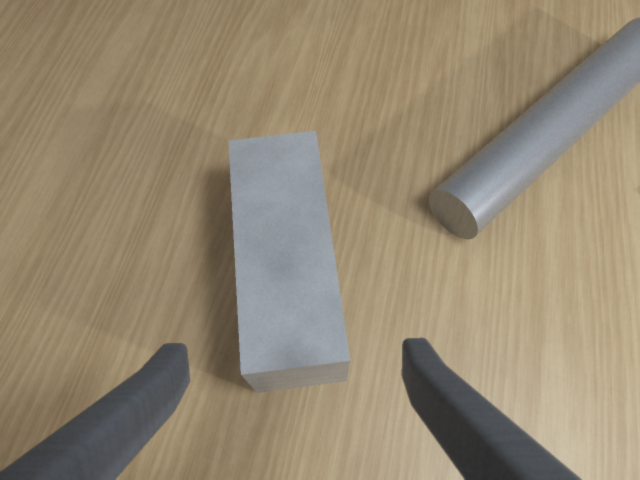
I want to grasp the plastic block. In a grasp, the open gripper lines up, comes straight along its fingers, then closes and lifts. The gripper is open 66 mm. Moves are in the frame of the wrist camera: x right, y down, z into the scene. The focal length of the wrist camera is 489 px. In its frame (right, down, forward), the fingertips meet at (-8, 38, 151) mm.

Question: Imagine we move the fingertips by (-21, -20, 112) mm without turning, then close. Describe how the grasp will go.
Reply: A finger hits the plastic block on the way in.

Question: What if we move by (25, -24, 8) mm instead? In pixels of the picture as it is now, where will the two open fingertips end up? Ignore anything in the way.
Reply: (272, 284) and (475, 279)

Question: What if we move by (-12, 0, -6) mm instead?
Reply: (142, 369) and (364, 365)

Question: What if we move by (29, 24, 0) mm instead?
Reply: (281, 440) and (494, 436)

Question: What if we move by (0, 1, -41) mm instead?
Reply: (140, 415) and (432, 409)
